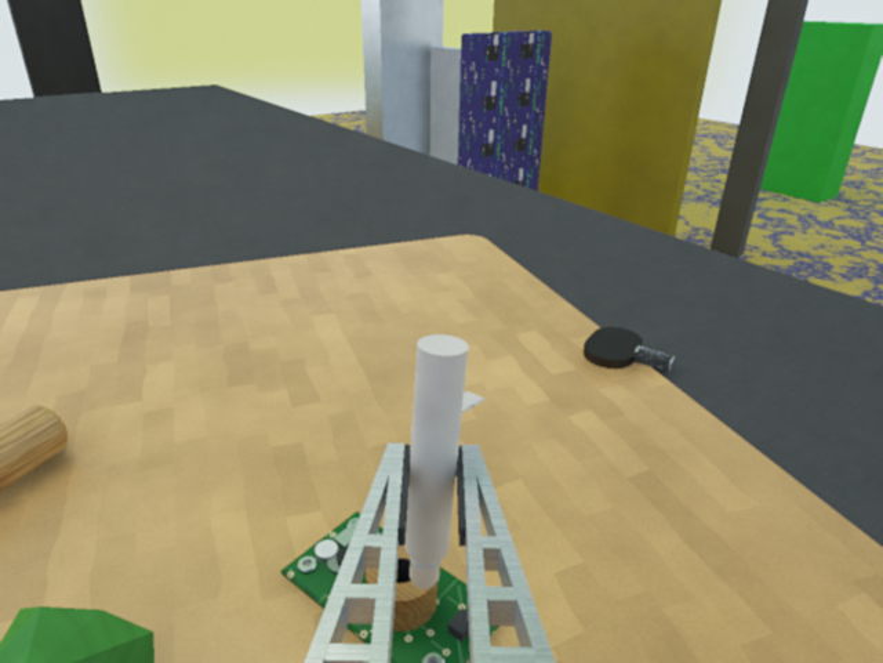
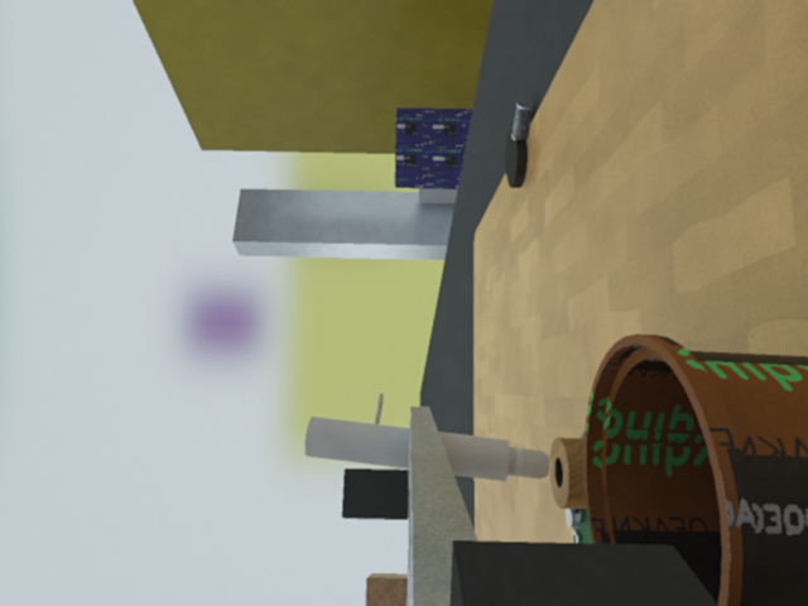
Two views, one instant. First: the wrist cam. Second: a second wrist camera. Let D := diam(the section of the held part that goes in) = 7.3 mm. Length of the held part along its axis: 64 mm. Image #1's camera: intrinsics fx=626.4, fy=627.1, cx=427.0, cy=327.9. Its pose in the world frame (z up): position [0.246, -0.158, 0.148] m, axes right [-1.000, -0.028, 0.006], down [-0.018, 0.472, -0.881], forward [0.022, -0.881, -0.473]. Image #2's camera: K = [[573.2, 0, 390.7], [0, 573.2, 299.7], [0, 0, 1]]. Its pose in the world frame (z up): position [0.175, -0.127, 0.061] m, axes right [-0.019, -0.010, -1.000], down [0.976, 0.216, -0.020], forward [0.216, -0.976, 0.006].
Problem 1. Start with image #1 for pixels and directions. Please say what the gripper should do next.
Swing the held part's tail end 3.5 deg to the left and 5.9 deg toward the viewer, pivoting on its leading end. Shift the held part 5.6 mm to the left and 8.0 mm away from the viewer. Then push it straight in.
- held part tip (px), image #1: x=423, y=580
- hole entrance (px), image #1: x=401, y=570
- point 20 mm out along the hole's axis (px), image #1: x=400, y=513
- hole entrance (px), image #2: x=558, y=472
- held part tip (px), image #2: x=547, y=465
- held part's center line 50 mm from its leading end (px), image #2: x=358, y=442
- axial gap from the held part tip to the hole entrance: 5.6 mm
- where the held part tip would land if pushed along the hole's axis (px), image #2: x=568, y=466
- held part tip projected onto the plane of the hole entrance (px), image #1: x=423, y=596
